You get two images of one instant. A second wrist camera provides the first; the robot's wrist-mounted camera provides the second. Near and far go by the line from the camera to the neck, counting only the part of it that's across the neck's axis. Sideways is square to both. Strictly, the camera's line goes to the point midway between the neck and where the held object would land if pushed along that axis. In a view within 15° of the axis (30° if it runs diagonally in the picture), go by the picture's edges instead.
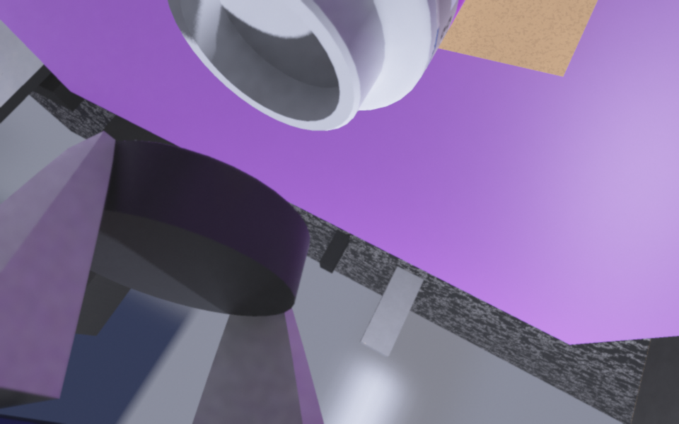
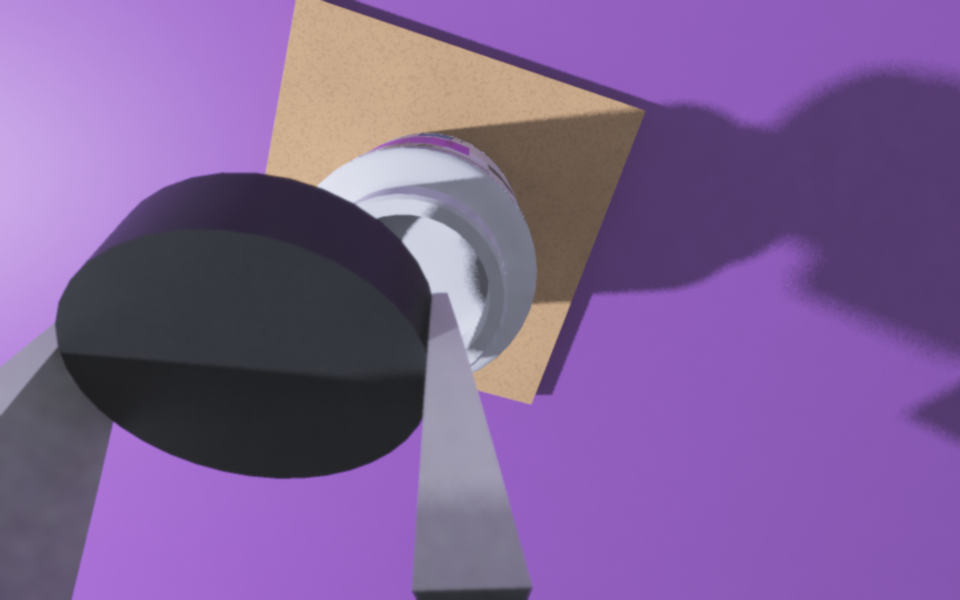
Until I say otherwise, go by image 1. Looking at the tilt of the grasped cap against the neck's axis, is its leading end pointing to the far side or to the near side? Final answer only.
far side
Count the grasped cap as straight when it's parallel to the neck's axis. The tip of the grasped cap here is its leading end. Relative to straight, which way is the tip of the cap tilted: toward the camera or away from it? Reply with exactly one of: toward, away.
away
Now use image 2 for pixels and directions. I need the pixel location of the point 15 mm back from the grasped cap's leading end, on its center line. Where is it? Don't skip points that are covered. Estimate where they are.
(254, 379)
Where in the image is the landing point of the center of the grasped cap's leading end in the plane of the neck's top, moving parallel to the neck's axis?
(327, 259)
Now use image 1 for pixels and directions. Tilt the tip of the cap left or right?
Right
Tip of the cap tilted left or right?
Left
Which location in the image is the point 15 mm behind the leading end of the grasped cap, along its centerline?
(175, 274)
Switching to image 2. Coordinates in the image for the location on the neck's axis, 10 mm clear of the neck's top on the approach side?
(400, 313)
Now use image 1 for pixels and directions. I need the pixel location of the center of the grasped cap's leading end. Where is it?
(200, 216)
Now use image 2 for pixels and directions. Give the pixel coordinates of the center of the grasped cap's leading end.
(279, 313)
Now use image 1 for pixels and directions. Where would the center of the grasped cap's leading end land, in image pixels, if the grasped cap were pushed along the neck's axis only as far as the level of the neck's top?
(274, 112)
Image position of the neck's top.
(260, 58)
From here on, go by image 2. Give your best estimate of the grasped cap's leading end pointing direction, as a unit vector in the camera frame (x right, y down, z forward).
[-0.02, -0.64, 0.77]
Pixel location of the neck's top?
(405, 297)
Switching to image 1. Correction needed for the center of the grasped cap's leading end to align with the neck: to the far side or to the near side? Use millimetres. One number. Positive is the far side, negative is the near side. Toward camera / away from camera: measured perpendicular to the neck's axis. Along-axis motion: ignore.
-17
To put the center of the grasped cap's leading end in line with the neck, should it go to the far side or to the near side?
near side
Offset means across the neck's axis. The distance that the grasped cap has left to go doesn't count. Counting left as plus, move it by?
10 mm
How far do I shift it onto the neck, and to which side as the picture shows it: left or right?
10 mm to the left
